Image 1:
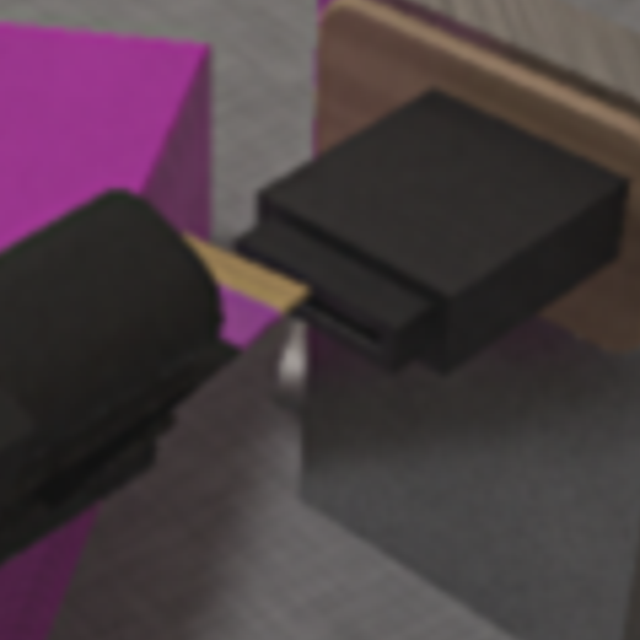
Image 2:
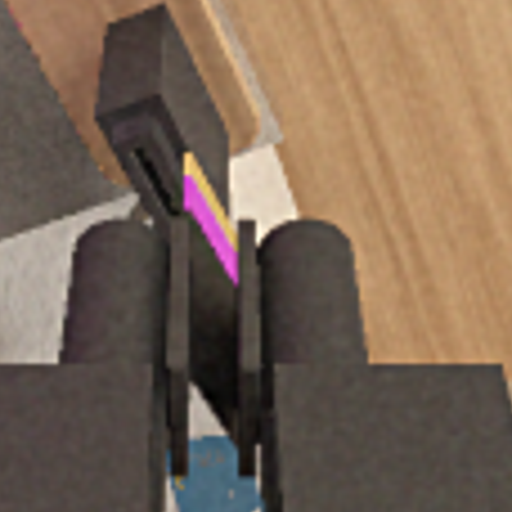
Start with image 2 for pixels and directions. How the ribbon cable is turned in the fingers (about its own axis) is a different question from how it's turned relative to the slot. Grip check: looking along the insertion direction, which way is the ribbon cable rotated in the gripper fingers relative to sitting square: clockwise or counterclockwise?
Counterclockwise
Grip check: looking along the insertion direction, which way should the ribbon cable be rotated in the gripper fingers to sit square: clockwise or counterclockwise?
Clockwise
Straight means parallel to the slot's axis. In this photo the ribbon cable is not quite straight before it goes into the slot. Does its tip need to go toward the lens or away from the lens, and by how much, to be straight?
Away from the lens, 7°
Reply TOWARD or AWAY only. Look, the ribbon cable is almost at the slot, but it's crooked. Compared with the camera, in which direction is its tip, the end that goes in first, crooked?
TOWARD
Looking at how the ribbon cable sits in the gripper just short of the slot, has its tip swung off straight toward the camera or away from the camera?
Its tip has swung 7° toward the camera.
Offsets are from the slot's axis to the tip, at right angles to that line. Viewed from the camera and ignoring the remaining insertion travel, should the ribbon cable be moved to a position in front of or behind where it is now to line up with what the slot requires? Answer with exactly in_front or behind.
behind
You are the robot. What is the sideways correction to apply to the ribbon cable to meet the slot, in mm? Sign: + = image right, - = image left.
-6.3 mm
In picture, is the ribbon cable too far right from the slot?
Yes
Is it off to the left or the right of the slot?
right
